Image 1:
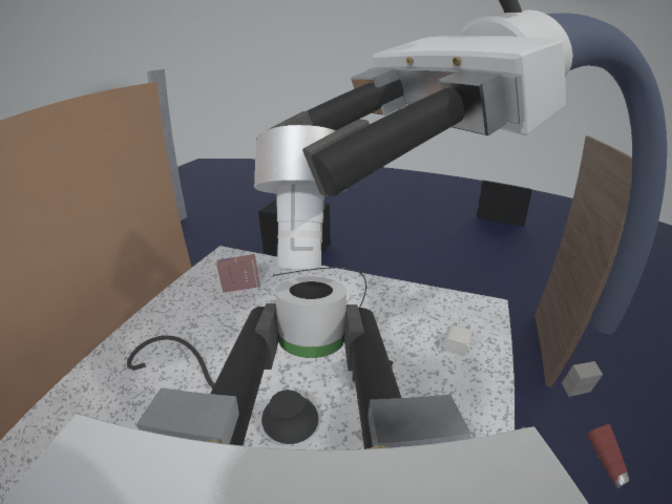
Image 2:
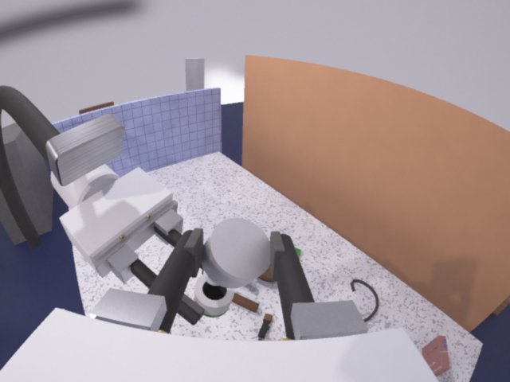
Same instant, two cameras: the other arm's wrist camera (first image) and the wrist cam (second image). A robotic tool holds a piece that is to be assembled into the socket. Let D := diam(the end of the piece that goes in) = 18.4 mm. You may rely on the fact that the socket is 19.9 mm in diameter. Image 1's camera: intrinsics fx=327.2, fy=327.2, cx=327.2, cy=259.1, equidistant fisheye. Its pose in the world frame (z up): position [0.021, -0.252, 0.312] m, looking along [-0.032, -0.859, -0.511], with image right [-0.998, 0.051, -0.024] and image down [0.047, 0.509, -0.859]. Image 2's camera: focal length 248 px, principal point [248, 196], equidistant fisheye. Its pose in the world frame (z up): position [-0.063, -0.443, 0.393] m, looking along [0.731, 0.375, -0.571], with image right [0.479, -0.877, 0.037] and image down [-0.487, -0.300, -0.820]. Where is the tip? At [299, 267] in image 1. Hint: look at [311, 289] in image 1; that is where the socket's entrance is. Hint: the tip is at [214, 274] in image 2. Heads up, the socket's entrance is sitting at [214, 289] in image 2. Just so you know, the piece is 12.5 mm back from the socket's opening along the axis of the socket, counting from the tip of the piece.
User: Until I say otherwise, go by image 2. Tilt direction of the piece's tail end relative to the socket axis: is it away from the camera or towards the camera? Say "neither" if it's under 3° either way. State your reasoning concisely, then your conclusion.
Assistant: Tip at [214, 274]
50 mm back along its center line: [239, 250]
If it were straight, that would be at [222, 236]
The difference has a component of 8.1 px towards the camera
At about 1.32 px/mm, that's 8.1 / 1.32 = 6.1 mm
Its tail end leans asin(6.1 / 50) = 7° that way, so its tip points away from the camera
Answer: towards
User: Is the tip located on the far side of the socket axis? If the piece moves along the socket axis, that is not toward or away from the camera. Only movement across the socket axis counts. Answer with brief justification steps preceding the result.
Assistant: Image 2: tip at [214, 274], socket at [214, 289]
Image 1: tip at [299, 267], socket at [311, 289]
Let g be the gap along the axis, d the offset away from image 2's camera, and s the offset to the right in image 2
s ≈ -2.1 mm
In image 2 it looks 11.0 mm out along the axis: 0.43 g + 0.9 d + 0.01 s = 11.0
In image 1 it looks 9.6 mm out along the axis: 0.91 g - 0.17 d + 0.37 s = 9.6
Solving: g = 12.6 mm, d = 6.2 mm
Answer: yes
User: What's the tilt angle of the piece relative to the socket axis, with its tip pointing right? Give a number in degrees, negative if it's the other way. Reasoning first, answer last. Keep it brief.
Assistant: Tip at [214, 274]
50 mm back along its center line: [239, 250]
If it were straight, that would be at [222, 236]
The difference has a component of 19.6 px right
At about 1.65 px/mm, that's 19.6 / 1.65 = 11.9 mm
Its tail end leans asin(11.9 / 50) = 14° that way, so its tip points left
Answer: -14
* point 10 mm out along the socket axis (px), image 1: [311, 269]
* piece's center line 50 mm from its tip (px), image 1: [301, 151]
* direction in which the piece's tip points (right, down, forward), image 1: [-0.01, 1.00, 0.05]
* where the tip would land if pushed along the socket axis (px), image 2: [213, 281]
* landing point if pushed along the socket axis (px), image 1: [299, 294]
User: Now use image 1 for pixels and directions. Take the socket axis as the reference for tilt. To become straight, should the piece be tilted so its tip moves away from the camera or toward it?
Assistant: It should be tilted so its tip moves away from the camera.
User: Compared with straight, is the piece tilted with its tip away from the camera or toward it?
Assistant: It's tilted with its tip toward the camera.
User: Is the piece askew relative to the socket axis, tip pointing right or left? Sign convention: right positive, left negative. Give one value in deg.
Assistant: -1
